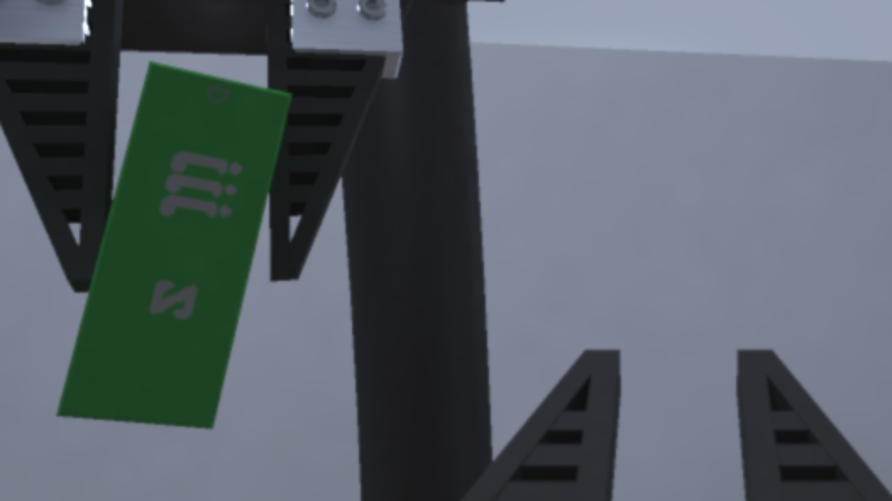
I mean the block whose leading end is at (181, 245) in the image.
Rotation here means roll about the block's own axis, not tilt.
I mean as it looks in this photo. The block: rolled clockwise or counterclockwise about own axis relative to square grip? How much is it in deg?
clockwise, 13 degrees
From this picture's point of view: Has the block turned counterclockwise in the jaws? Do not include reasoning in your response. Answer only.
no
